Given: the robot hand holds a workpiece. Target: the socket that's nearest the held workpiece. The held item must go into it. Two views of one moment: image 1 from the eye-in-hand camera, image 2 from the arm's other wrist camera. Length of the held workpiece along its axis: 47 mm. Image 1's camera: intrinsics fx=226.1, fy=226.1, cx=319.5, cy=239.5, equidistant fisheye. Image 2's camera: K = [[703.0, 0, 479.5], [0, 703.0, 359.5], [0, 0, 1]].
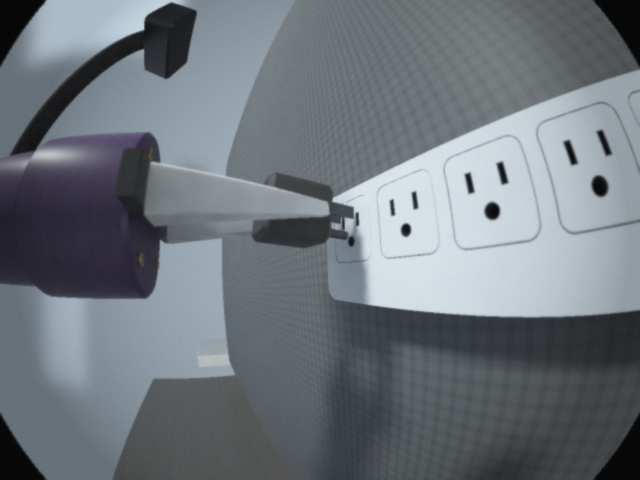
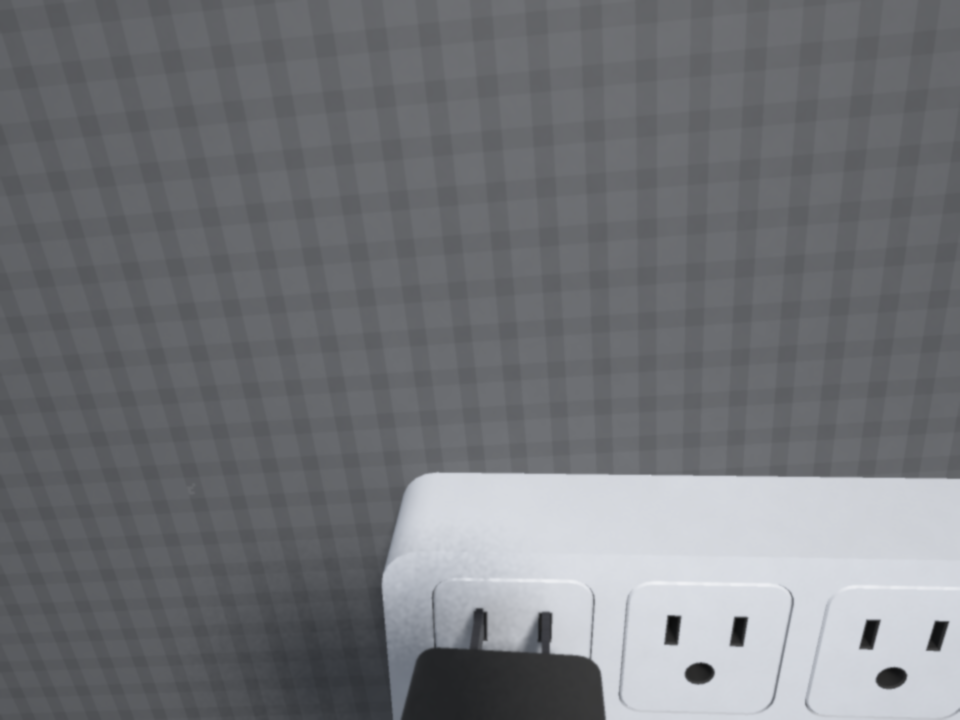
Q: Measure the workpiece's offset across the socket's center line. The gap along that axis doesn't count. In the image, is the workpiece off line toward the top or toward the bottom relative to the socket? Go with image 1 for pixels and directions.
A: Toward the top
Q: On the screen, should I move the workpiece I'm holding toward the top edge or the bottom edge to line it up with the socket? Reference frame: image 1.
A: bottom
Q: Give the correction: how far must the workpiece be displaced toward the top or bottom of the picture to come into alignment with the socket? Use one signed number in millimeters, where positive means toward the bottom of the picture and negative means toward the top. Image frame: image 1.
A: +3 mm
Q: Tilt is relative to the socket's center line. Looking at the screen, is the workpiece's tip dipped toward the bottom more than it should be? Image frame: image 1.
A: Yes
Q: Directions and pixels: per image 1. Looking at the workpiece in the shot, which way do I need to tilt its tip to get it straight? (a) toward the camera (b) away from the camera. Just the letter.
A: b
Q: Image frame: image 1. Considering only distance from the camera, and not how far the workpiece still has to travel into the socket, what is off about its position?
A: It is too far from the camera
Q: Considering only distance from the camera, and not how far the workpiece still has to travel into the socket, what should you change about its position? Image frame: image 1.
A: Move it closer to the camera
